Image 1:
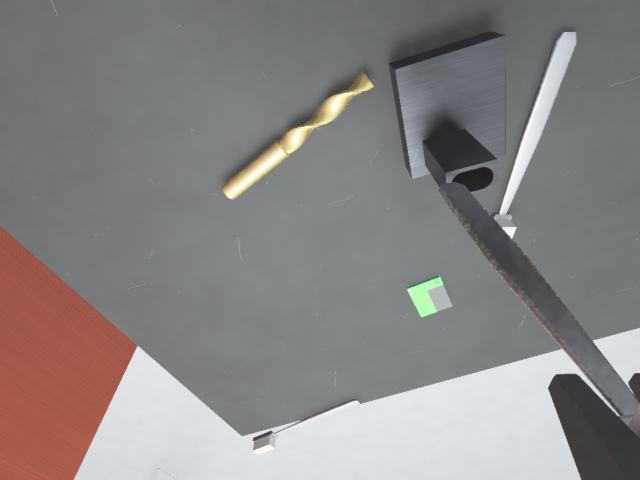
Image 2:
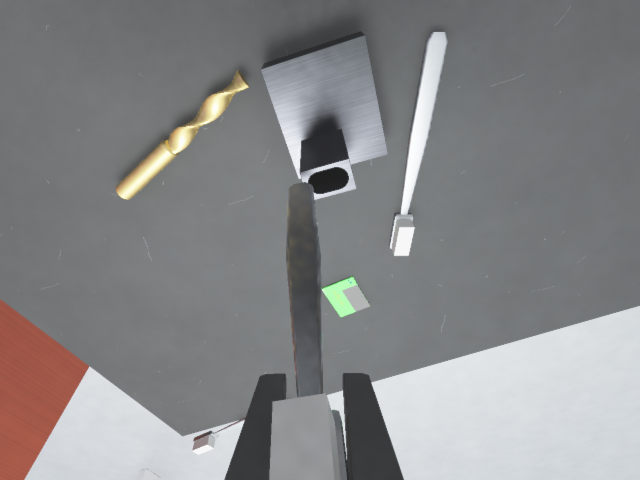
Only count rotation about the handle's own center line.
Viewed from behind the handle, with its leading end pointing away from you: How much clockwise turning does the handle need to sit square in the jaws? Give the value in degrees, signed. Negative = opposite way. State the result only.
10
